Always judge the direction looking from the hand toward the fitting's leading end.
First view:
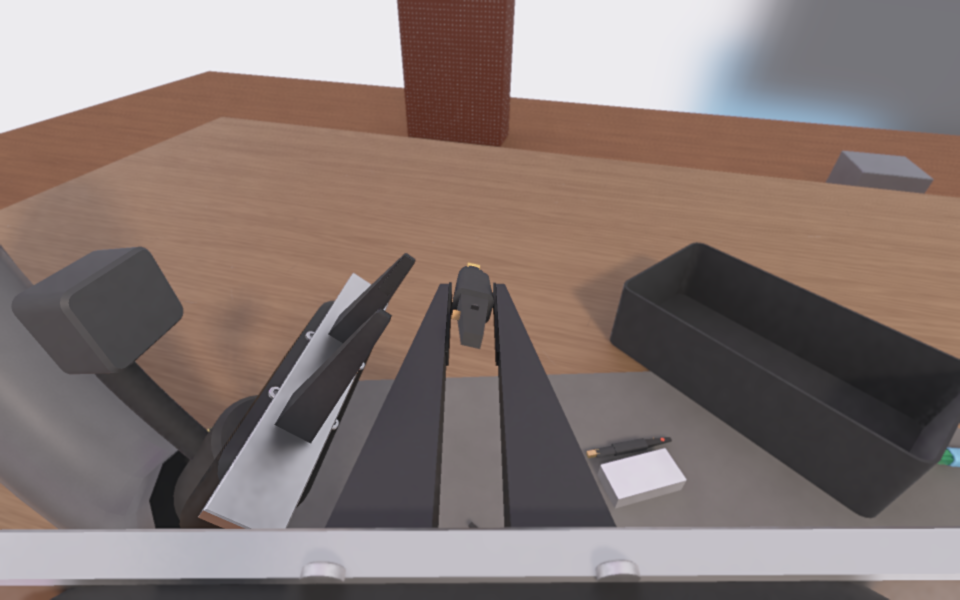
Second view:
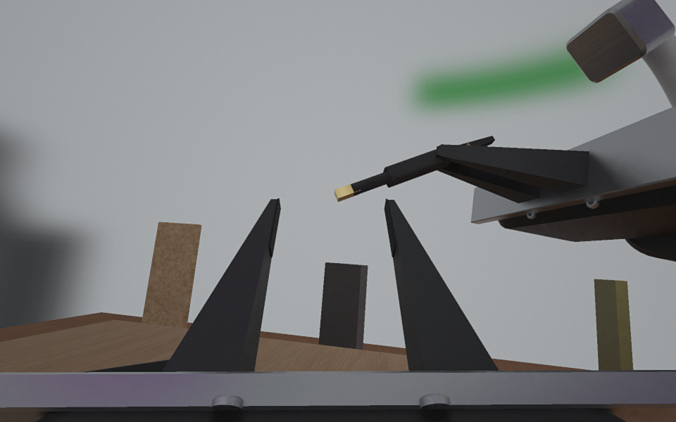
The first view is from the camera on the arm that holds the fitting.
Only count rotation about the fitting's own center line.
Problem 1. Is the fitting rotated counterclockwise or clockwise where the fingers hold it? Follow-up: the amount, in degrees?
clockwise, 13.3 deg

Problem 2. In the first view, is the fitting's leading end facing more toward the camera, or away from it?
away

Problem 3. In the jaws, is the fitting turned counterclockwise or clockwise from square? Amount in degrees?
clockwise, 13.3 deg
